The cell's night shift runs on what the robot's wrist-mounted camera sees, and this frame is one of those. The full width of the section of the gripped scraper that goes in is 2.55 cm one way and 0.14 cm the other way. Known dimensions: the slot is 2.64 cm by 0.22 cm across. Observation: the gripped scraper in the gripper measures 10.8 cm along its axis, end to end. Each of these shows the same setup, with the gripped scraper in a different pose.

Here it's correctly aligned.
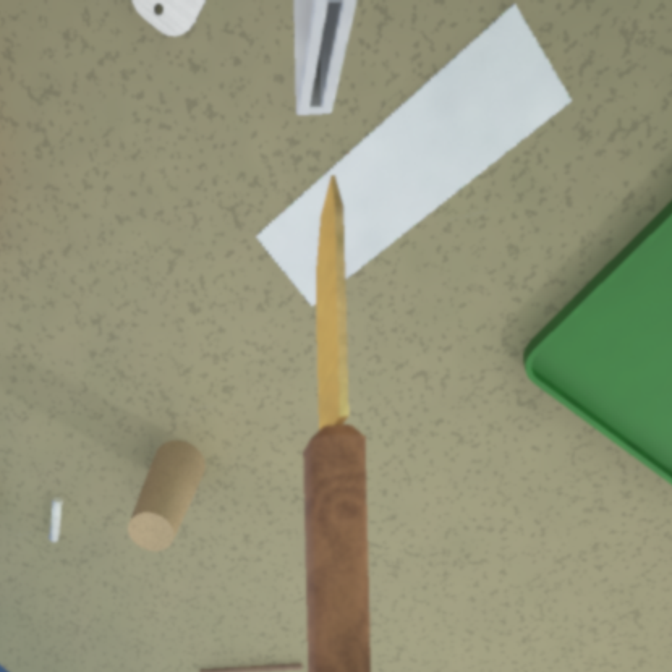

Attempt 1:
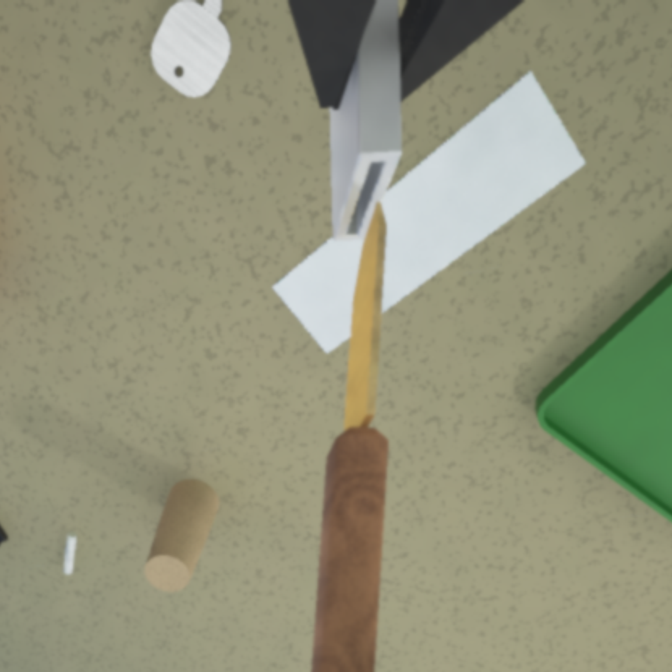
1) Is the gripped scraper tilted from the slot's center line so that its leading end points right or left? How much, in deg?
Right, 5°
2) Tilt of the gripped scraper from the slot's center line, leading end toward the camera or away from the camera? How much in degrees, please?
Away, 8°
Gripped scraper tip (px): (371, 224)
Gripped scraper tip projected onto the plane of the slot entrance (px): (370, 212)

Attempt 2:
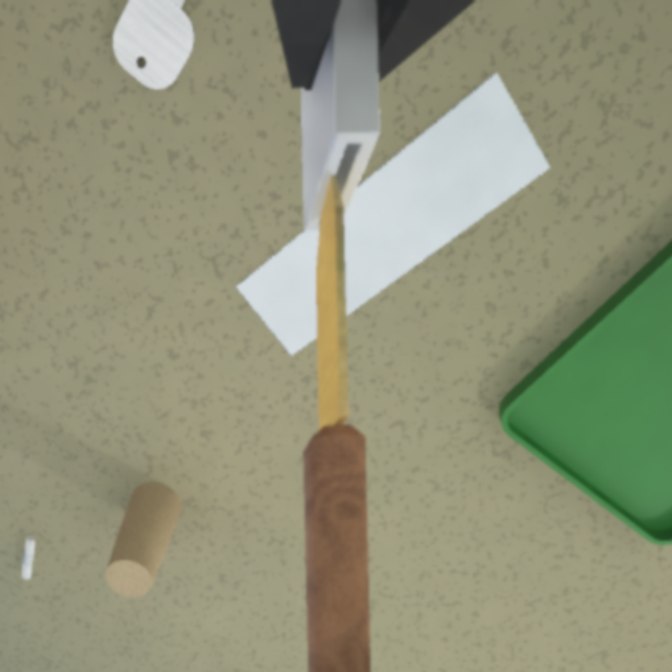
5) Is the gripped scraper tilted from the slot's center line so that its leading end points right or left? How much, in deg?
0°
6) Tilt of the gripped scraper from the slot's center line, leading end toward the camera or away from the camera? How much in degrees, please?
0°
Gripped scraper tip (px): (327, 196)
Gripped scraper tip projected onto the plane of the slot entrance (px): (327, 195)
